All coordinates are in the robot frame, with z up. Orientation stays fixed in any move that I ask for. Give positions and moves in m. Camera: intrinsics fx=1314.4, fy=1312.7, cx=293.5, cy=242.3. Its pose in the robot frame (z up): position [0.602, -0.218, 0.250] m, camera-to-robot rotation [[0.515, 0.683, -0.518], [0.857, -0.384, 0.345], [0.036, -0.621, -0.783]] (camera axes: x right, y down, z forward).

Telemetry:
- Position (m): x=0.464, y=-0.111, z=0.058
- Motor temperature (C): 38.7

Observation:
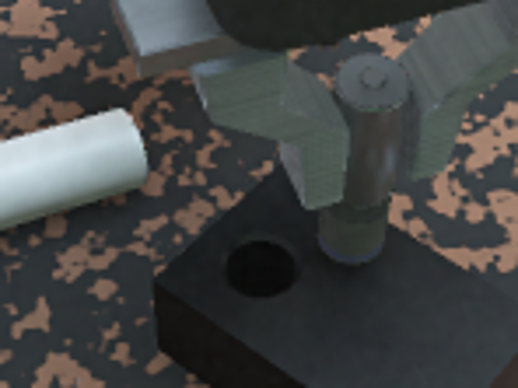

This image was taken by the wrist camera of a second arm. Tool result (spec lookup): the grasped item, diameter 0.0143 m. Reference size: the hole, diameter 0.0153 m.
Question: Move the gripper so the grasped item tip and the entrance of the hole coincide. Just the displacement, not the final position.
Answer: x=-0.006, y=-0.019, z=-0.005
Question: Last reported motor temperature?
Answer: 38.7 C
